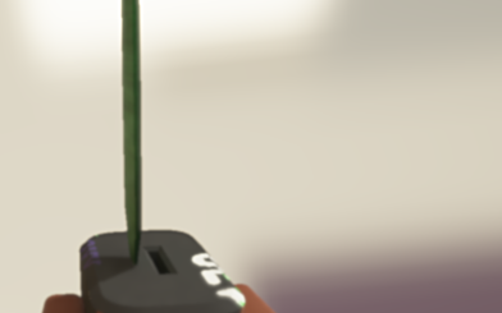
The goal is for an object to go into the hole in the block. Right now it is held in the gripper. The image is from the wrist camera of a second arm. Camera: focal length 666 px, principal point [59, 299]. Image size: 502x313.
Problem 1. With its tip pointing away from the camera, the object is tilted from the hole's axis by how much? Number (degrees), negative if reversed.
0
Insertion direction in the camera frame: [0.04, 0.93, 0.38]

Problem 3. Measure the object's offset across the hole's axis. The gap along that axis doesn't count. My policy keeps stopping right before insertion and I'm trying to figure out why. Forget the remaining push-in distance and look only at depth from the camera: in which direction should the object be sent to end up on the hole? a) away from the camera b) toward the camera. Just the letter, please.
a

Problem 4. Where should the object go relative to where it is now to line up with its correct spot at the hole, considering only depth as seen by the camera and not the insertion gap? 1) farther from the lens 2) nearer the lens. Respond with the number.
1
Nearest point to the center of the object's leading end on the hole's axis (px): [159, 257]
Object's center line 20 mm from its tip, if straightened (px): [133, 141]
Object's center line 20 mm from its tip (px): [131, 141]
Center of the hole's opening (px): [159, 259]
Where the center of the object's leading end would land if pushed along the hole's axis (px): [133, 261]
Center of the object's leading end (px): [133, 259]
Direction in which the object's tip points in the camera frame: [0.05, 0.93, 0.37]
